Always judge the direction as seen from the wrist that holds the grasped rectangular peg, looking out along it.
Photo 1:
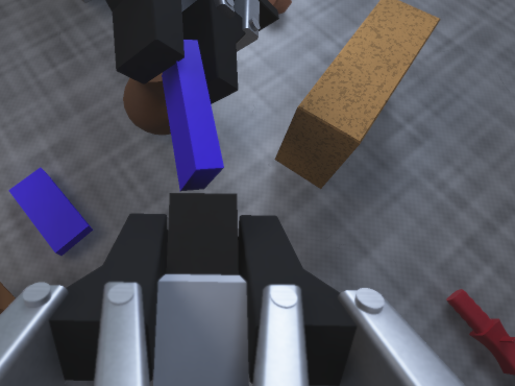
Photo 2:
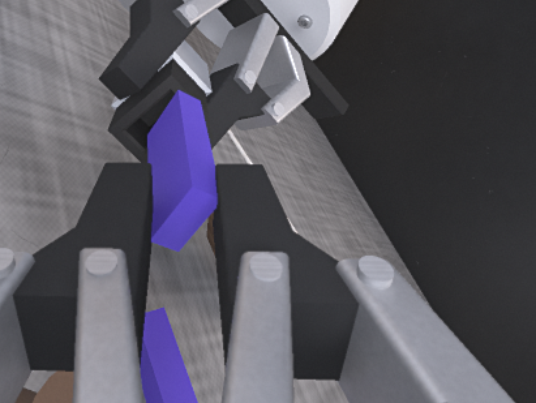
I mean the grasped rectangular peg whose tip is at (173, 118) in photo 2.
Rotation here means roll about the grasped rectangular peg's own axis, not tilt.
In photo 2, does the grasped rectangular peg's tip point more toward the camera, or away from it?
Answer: Away
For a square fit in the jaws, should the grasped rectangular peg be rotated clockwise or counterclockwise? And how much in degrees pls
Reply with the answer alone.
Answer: 31 deg counterclockwise
